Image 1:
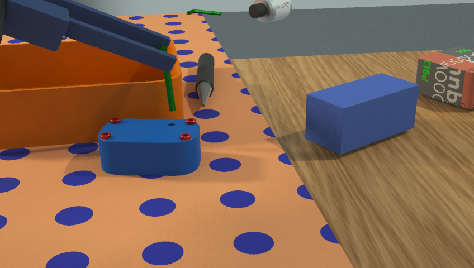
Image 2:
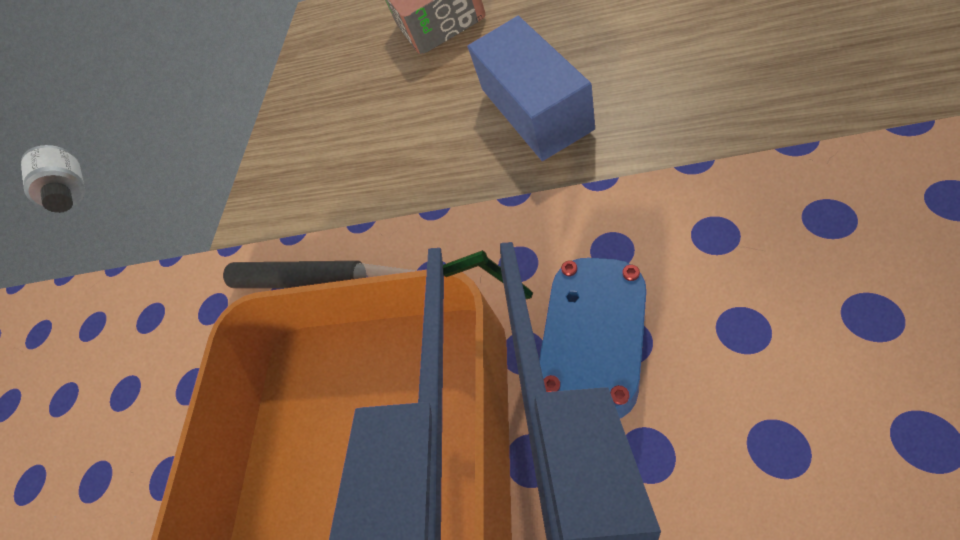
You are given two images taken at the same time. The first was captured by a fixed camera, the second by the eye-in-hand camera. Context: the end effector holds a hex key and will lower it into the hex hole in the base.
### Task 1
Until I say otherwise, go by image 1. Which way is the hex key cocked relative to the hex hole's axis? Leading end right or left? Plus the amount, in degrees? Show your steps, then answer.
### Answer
Leading end at (172, 110)
30 mm back along its center line: (165, 58)
If it were straight, that would be at (169, 60)
The difference has a component of 4.4 px left
At about 1.8 px/mm, that's 4.4 / 1.8 = 2.4 mm
Its tail end leans asin(2.4 / 30) = 5° that way, so its leading end points right
Answer: Right, 5 degrees
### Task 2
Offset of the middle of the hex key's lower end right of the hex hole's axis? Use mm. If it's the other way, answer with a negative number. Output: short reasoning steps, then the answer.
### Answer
Leading end at (172, 110), hex hole at (171, 124)
Gap along the axis ≈ 2.0 mm
Pushed straight in, it lands at (172, 114)
Its miss has a component of 2.0 px right
Scale that way ≈ 1.78 px/mm
Offset = 2.0 / 1.78 = 1.1 mm
Answer: 1.1
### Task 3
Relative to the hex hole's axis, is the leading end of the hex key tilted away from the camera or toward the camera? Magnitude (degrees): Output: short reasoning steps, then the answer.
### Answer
Leading end at (172, 110)
30 mm back along its center line: (165, 58)
If it were straight, that would be at (169, 60)
The difference has a component of 3.6 px away from the camera
At about 0.5 px/mm, that's 3.6 / 0.5 = 7.2 mm
Its tail end leans asin(7.2 / 30) = 14° that way, so its leading end points toward the camera
Answer: Toward, 14 degrees
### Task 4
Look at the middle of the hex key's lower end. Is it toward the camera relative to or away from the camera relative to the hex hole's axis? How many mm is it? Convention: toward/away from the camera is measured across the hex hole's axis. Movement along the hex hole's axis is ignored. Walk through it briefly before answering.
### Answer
Image 1: leading end at (172, 110), hex hole at (171, 124)
Image 2: leading end at (528, 294), hex hole at (572, 296)
Let g be the gap along the axis, d the offset away from image 1's camera, and s the offset to the right in image 1
s ≈ 1.1 mm
In image 1 it looks 7.6 mm out along the axis: 0.93 g + 0.38 d = 7.6
In image 2 it looks -14.9 mm across the axis (right is positive): -0.98 d + 0.17 s = -14.9
Solving: g = 1.9 mm, d = 15.4 mm
Answer: Away, 15.4 mm
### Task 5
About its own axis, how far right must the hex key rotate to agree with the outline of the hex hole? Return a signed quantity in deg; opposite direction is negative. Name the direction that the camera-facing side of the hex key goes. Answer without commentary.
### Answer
-18
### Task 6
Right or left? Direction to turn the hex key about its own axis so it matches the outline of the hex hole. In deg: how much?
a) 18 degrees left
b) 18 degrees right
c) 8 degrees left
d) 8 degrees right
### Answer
a
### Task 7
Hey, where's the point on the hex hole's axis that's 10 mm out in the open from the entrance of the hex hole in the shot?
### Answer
(170, 107)
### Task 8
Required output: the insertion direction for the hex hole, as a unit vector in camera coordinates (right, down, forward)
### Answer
[0.01, 0.92, 0.39]
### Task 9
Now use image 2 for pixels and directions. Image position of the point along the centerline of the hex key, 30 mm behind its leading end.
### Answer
(488, 265)
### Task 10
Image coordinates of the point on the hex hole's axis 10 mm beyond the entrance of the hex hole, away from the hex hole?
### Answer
(569, 284)
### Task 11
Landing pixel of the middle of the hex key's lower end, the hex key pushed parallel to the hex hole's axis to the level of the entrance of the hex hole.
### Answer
(529, 296)
